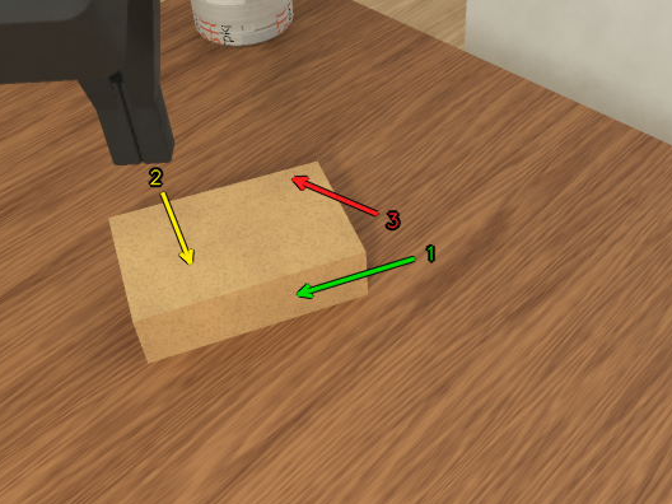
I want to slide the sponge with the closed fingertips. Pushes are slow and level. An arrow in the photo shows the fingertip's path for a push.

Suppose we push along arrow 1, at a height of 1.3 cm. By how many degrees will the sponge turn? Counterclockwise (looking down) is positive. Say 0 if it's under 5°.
-22
